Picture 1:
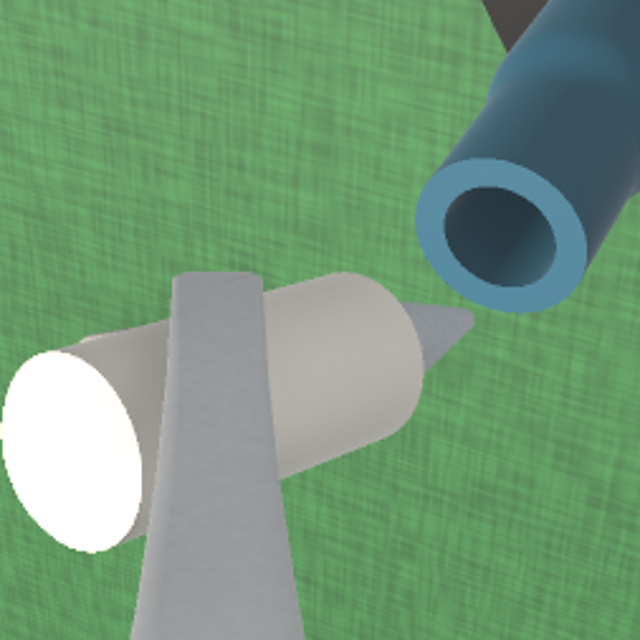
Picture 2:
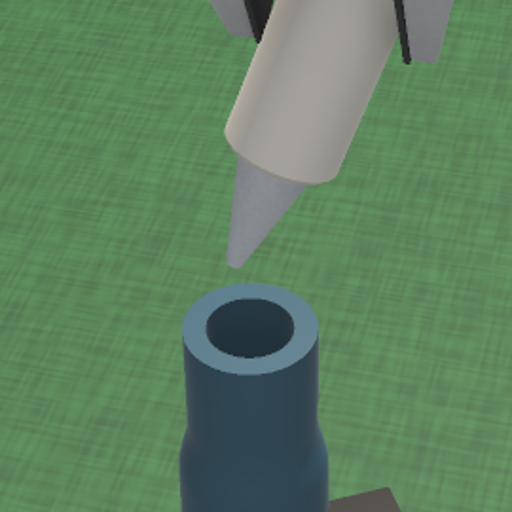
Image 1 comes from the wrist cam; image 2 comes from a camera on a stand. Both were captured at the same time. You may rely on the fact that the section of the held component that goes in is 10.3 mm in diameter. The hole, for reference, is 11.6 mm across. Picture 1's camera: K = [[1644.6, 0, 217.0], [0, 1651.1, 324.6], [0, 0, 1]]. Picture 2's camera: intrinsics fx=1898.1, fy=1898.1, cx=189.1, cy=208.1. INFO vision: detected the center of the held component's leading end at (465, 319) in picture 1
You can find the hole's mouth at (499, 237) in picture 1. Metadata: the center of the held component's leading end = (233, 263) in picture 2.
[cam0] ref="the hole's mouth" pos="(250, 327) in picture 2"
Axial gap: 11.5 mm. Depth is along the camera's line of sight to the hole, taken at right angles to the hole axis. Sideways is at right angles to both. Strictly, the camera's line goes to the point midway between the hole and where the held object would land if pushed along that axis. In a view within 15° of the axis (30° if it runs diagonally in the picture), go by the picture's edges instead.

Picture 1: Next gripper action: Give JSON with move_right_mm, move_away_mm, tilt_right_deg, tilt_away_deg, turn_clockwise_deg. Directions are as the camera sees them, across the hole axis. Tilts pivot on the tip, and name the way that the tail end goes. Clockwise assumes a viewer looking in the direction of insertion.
{"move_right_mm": -1.6, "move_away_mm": -1.1, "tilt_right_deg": 22, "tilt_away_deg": 11, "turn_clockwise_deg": 0}
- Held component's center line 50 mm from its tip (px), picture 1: (70, 452)
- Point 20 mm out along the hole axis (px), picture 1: (420, 354)
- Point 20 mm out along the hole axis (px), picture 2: (246, 207)
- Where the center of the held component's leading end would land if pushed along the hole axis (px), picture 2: (235, 331)
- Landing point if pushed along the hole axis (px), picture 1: (508, 254)
